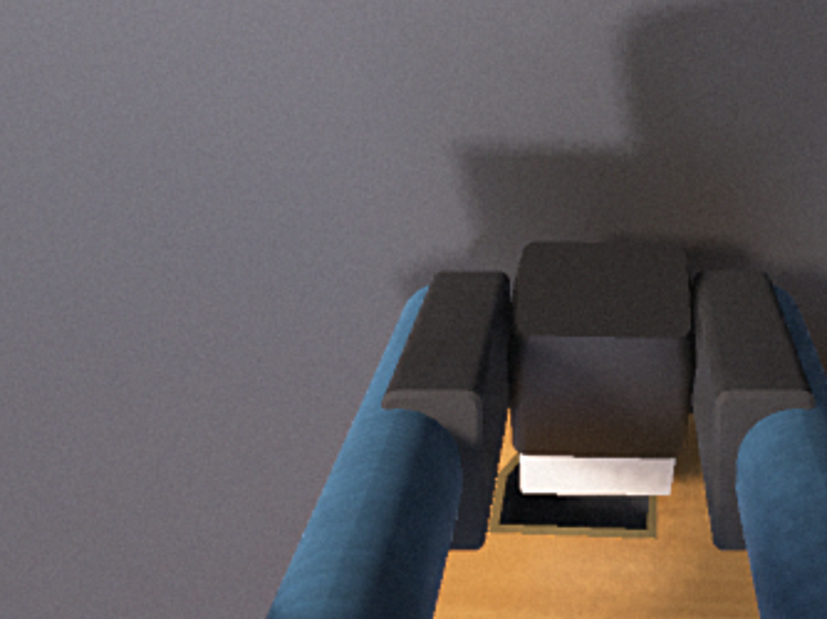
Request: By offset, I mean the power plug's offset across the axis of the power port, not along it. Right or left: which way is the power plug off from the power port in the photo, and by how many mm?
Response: Right, 2.9 mm
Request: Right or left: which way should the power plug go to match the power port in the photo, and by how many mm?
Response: Left, 2.9 mm
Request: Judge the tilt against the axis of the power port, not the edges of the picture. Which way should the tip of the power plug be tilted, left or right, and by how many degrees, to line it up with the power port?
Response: Right, 3 degrees
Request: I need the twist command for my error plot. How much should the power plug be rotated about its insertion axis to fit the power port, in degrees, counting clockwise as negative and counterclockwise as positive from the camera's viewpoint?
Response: -3°
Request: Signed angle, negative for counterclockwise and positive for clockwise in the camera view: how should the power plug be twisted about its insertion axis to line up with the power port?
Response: 3°
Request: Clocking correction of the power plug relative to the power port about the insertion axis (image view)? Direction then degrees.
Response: CW 3 deg
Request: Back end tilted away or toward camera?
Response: toward
